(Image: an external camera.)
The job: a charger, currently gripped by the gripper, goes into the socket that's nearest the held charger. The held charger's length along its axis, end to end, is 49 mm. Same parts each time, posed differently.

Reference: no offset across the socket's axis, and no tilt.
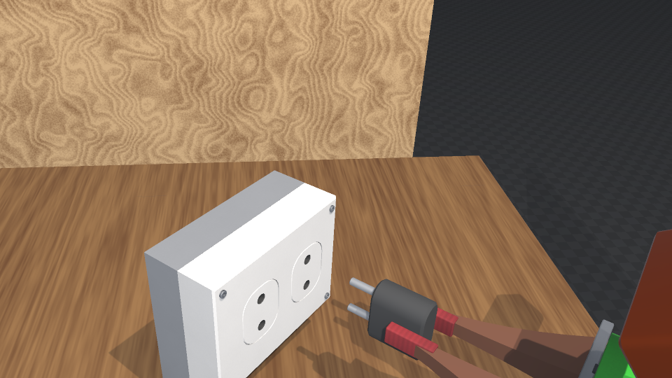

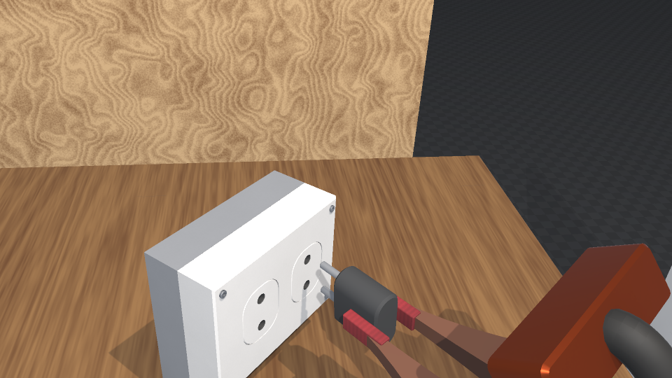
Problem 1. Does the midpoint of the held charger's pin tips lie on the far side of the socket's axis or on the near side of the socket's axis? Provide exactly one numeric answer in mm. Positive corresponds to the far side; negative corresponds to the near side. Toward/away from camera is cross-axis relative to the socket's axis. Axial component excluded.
-5.5
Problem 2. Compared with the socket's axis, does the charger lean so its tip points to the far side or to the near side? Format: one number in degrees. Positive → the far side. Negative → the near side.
8
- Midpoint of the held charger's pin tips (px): (322, 276)
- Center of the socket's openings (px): (306, 272)
